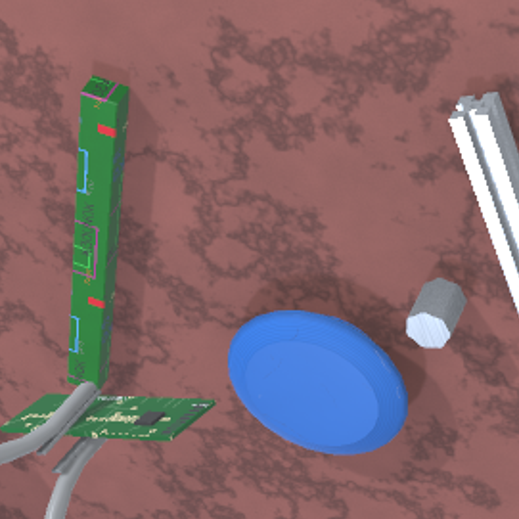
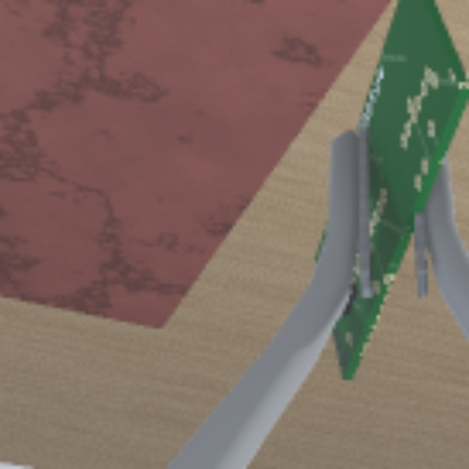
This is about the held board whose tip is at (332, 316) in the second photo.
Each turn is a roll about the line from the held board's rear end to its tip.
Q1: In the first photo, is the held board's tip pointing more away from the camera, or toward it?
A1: Toward
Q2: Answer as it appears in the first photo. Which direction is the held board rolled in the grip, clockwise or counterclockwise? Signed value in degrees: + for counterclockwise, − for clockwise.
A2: -14
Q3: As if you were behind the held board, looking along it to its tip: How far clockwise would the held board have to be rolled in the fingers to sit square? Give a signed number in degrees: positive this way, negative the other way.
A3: +14
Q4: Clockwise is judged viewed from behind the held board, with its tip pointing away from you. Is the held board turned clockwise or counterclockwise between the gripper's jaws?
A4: Counterclockwise
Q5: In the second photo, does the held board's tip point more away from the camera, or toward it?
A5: Away
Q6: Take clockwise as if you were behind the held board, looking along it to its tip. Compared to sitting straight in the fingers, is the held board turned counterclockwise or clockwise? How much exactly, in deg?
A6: Counterclockwise, 14°
